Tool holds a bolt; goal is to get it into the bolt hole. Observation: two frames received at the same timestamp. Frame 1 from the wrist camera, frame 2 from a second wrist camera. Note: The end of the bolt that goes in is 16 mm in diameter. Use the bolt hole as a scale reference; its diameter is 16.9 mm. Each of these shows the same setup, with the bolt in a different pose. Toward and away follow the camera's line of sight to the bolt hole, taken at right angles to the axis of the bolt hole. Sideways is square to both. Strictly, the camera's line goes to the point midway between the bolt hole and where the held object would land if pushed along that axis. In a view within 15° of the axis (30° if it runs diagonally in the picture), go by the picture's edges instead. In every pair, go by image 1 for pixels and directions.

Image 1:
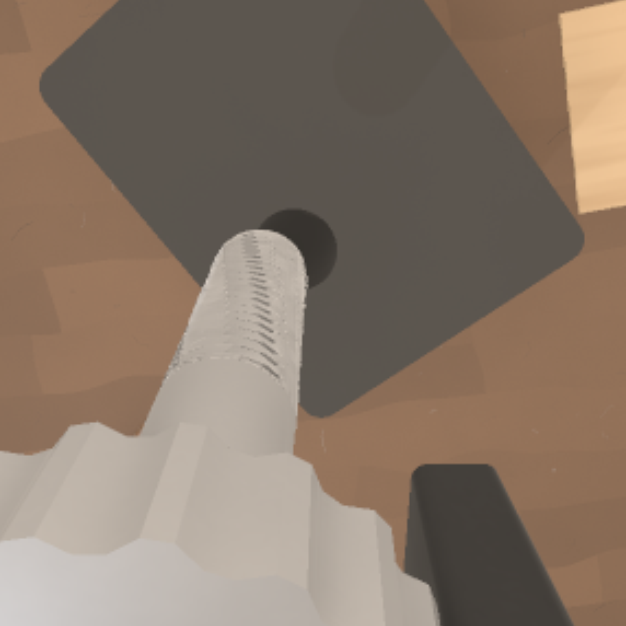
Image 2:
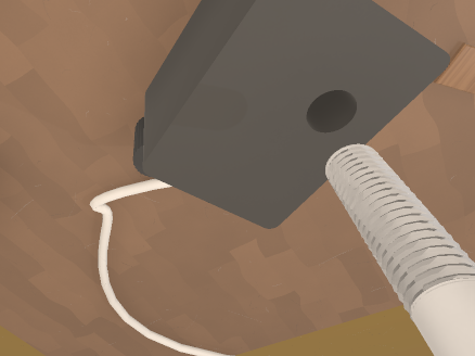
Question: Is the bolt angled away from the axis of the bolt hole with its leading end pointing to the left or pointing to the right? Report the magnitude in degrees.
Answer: left, 4°
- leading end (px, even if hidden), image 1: (260,273)

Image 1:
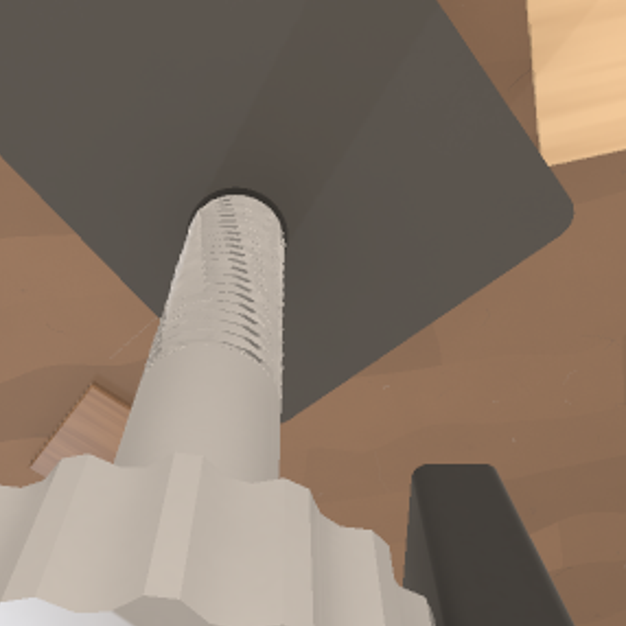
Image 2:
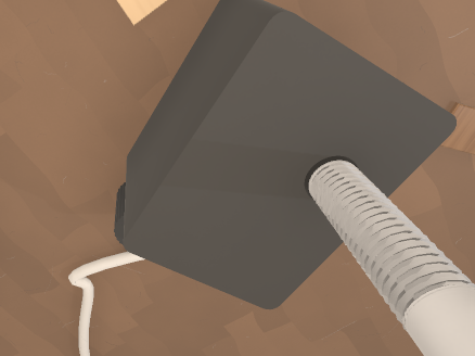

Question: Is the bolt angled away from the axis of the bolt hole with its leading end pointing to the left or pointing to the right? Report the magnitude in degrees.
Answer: 0°

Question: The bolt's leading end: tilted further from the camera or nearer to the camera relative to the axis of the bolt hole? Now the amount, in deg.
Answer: 0°
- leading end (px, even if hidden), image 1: (237,238)

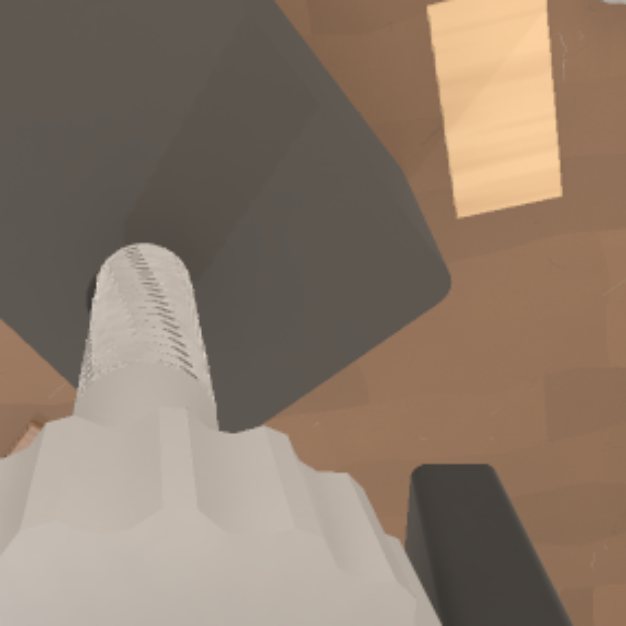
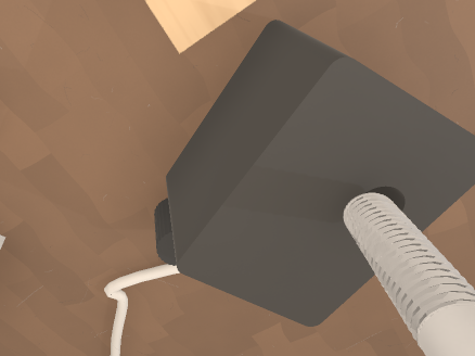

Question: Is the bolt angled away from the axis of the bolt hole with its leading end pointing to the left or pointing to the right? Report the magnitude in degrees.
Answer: left, 6°

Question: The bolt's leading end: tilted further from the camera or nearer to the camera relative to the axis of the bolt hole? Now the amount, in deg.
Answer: further, 10°
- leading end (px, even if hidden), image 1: (145,287)

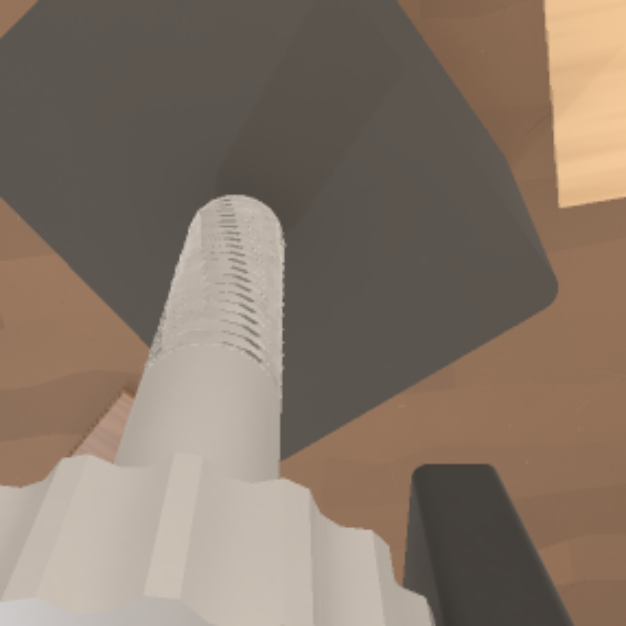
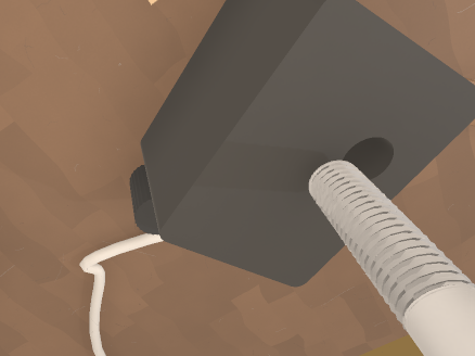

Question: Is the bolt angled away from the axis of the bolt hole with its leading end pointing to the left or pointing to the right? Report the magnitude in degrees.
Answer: left, 4°

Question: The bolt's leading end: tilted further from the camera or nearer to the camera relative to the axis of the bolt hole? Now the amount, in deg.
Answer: further, 5°
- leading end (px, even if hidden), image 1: (237,238)

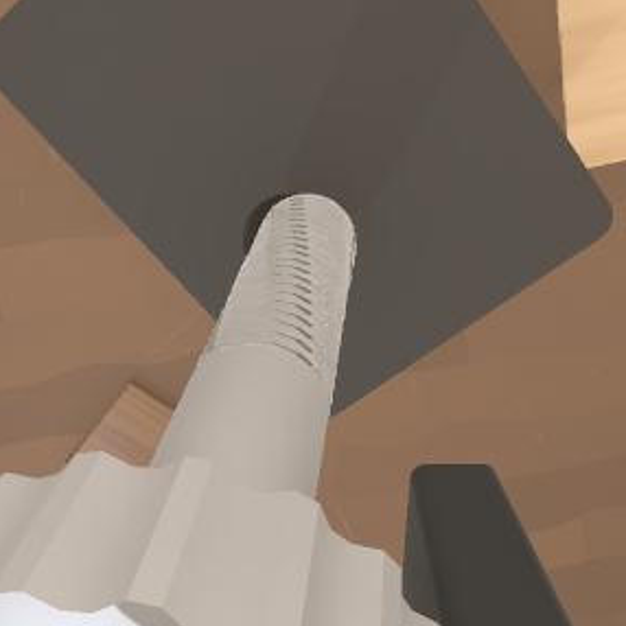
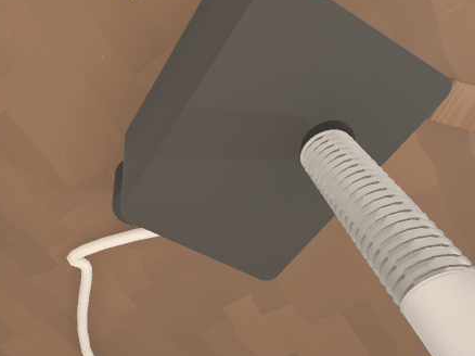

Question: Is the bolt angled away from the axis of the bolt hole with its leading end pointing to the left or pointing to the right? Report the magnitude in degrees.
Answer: right, 7°

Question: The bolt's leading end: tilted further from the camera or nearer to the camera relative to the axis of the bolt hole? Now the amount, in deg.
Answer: 0°
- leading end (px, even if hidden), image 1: (309,237)

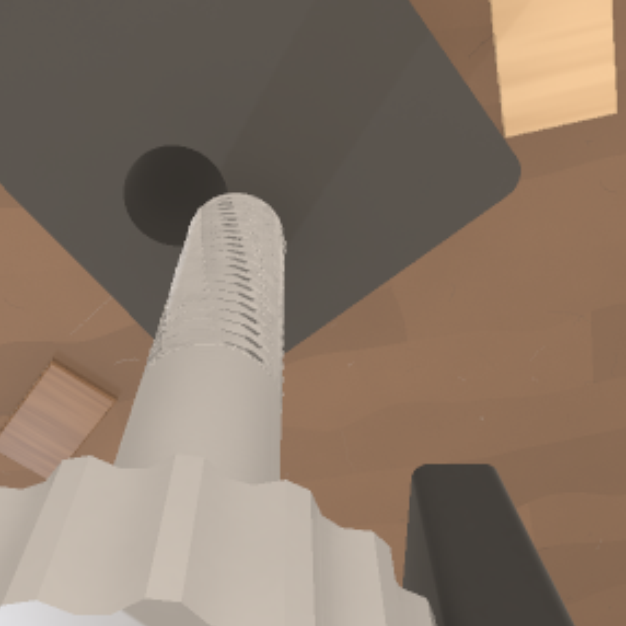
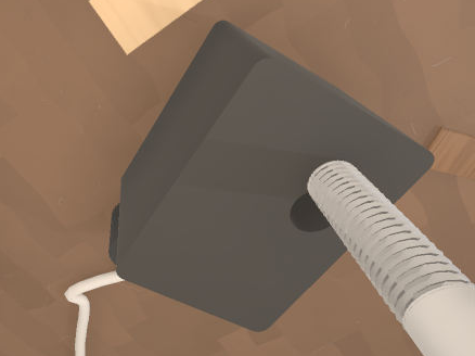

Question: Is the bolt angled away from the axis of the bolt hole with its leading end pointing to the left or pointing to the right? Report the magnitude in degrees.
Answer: 0°

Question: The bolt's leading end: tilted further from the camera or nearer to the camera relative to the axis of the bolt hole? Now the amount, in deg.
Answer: 0°
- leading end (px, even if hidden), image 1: (237,237)
